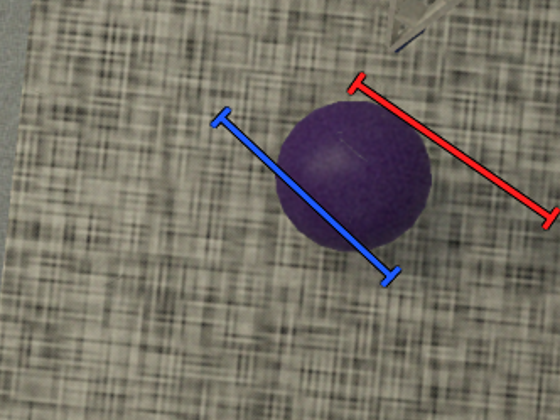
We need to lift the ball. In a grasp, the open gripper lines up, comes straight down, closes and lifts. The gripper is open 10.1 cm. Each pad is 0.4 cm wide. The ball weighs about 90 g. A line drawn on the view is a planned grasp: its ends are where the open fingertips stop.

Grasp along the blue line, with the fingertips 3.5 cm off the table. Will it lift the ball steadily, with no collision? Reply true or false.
false
